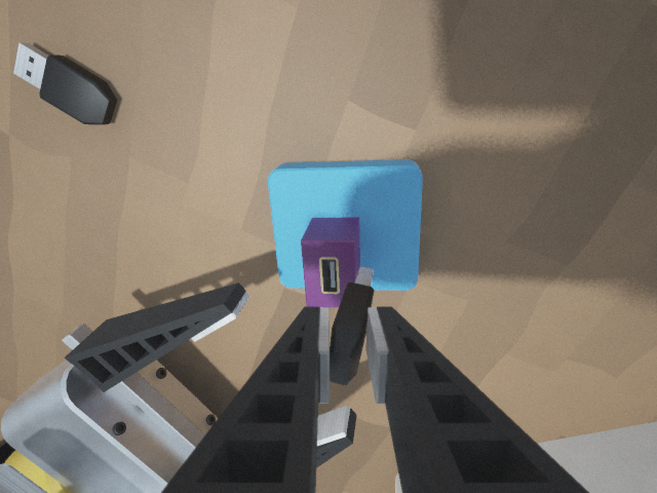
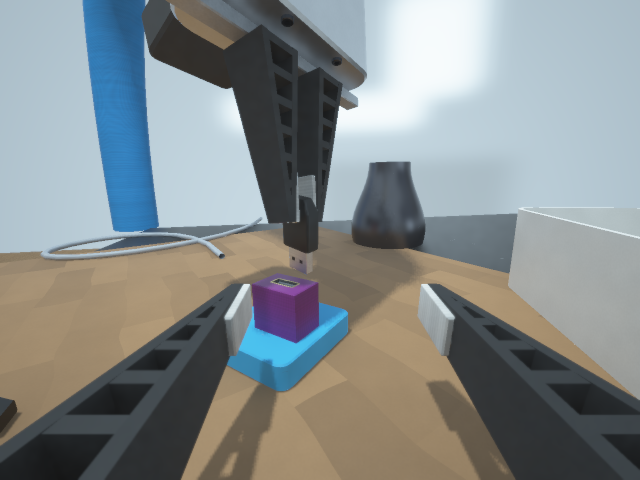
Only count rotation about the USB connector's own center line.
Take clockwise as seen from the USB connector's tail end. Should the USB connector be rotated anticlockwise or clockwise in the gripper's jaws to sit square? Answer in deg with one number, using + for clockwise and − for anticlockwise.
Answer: -4.5
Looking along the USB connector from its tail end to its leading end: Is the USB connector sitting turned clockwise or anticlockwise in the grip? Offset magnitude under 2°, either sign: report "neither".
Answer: clockwise
